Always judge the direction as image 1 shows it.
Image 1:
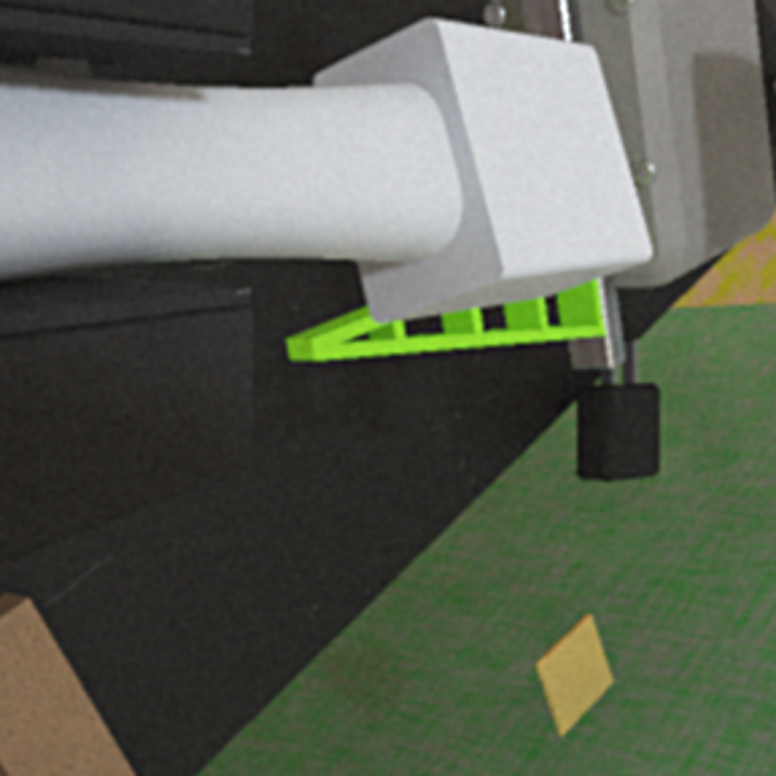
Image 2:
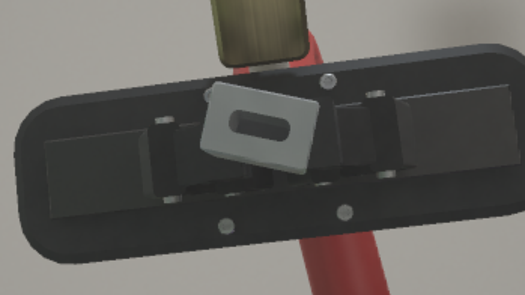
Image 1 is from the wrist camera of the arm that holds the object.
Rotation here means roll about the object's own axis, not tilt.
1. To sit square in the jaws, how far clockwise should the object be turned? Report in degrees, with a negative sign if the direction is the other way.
19
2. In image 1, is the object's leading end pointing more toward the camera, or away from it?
away
